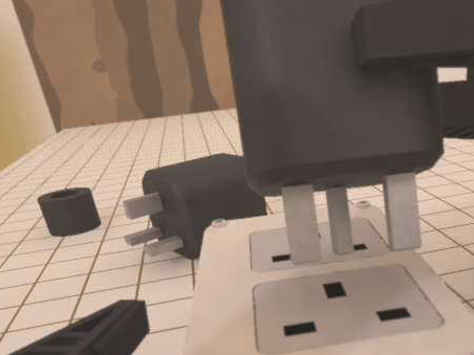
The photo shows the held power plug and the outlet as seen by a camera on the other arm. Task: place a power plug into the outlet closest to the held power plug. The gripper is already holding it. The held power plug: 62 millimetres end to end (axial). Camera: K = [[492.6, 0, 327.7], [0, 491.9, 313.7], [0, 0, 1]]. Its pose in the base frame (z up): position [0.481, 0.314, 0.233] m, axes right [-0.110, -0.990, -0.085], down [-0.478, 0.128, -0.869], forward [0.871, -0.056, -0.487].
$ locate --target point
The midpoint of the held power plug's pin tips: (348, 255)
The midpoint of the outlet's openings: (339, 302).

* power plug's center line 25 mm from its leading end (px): (335, 145)
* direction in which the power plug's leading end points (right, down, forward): [0.12, 0.98, 0.17]
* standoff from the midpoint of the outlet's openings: 12.2 mm
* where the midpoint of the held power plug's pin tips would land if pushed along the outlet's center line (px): (351, 300)
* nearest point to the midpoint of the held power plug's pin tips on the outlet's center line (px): (335, 257)
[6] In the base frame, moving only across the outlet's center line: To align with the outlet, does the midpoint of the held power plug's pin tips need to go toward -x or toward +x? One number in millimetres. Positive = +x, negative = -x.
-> -0.5
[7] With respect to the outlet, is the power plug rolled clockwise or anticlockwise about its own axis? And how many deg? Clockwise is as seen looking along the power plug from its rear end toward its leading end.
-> anticlockwise, 0.9°
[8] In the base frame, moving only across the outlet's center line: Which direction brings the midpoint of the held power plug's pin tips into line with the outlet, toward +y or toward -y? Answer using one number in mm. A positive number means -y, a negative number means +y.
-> -3.2
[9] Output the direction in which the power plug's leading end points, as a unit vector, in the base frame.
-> [-0.34, -0.01, -0.94]
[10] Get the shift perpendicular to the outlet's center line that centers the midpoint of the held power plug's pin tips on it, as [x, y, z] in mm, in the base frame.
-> [-0.5, 3.2, 0.0]
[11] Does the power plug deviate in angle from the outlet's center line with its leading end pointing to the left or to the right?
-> right
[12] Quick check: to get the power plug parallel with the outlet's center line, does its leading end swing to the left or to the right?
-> left
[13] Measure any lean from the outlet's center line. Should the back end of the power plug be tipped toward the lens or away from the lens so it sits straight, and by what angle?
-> Toward the lens, 19.4°
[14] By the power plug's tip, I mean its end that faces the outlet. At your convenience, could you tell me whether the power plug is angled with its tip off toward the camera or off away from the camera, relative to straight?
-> Toward
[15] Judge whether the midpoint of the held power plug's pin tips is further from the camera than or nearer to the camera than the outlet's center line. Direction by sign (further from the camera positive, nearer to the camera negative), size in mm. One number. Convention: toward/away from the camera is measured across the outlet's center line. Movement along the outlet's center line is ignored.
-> 0.8
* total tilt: 19.6°
